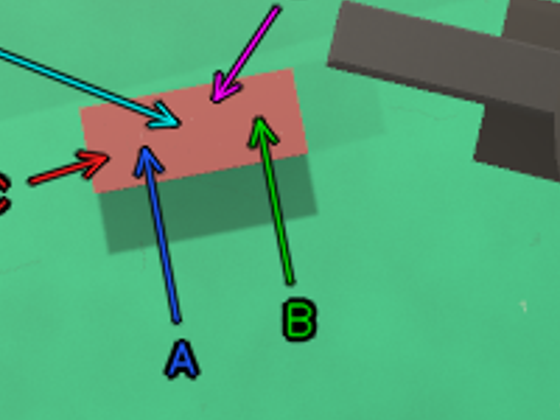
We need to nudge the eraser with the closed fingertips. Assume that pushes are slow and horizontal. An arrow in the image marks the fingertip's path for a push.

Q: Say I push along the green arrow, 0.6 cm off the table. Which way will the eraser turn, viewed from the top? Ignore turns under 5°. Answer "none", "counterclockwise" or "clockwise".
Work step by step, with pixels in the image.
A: The push goes from (290, 282) to (259, 121).
In the image, it goes mostly up.
The center of mass is at (194, 131).
The push's line passes right of the center of mass.
Pushing up, right of the center of mass, turns it counterclockwise.
Answer: counterclockwise
